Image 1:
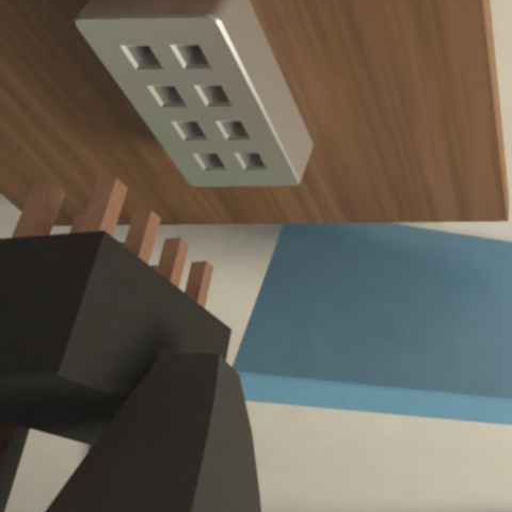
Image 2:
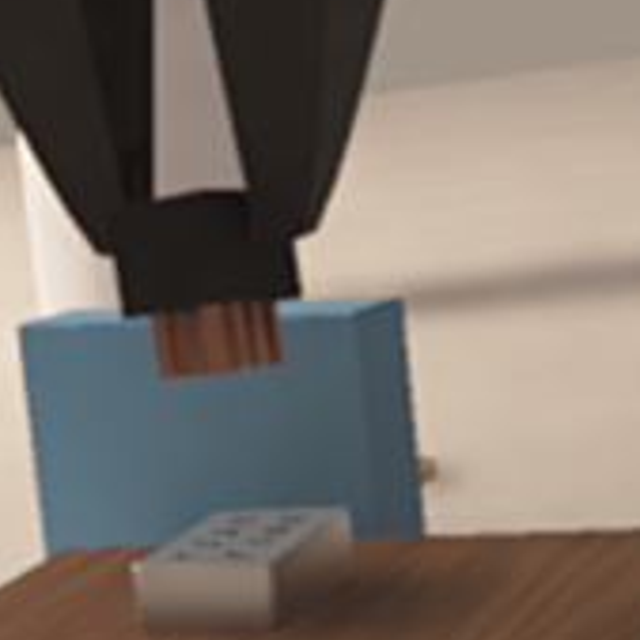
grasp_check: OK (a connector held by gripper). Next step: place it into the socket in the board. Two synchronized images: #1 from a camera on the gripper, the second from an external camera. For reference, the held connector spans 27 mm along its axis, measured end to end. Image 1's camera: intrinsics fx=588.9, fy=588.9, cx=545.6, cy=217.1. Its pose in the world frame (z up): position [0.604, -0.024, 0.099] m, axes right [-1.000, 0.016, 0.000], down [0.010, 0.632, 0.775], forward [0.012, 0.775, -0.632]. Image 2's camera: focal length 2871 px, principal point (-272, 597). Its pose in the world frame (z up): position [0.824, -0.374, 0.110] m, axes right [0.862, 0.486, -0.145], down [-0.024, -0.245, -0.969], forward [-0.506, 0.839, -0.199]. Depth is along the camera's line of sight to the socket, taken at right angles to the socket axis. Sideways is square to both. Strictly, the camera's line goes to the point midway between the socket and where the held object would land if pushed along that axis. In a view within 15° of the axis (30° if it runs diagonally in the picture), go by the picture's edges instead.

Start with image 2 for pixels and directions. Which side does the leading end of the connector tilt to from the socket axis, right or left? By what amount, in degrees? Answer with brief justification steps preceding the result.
Leading end at (224, 371)
20 mm back along its center line: (205, 244)
If it were straight, that would be at (210, 243)
The difference has a component of 5.0 px left
At about 6.59 px/mm, that's 5.0 / 6.59 = 0.8 mm
Its rear end leans asin(0.8 / 20) = 2° that way, so its leading end points right
Answer: 2 degrees right
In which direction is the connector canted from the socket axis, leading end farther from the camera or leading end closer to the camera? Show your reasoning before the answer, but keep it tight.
If it were straight, the connector would be seen about 82° from end-on
It's seen about 91° from end-on
Its rear end leans 91 - 82 = 9° farther from the camera, so its leading end points closer to the camera
Answer: Closer
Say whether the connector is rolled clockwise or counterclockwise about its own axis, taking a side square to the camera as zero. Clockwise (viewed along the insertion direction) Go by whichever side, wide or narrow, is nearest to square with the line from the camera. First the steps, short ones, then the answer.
Across its leading end, its midline runs from (193, 376) to (255, 366)
Square to the camera, that would run from (190, 376) to (258, 366)
So it's rolled about 22° clockwise
Answer: Clockwise
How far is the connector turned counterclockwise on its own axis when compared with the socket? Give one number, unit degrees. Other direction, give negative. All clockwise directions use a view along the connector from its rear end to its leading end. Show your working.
Across its leading end, its midline runs from (193, 376) to (255, 366)
Matched to the socket, that would run from (193, 376) to (256, 366)
So it's rolled about 1° clockwise
Answer: -1
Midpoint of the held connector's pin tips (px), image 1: (135, 231)
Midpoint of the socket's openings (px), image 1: (201, 114)
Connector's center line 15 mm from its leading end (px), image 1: (107, 326)
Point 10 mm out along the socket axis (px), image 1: (179, 154)
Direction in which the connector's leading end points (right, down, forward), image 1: [-0.10, -0.85, 0.51]
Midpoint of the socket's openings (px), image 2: (242, 536)
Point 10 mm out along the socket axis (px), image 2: (235, 474)
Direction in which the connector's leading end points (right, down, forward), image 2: [0.15, 0.99, 0.03]
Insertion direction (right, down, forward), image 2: [0.14, 0.97, 0.20]
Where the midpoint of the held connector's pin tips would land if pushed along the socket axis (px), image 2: (242, 536)
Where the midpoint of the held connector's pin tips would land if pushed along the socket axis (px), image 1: (200, 113)
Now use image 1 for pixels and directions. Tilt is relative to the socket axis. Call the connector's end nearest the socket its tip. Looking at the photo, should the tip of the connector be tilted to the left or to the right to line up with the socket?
To the right.
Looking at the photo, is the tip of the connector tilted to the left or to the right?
To the left.
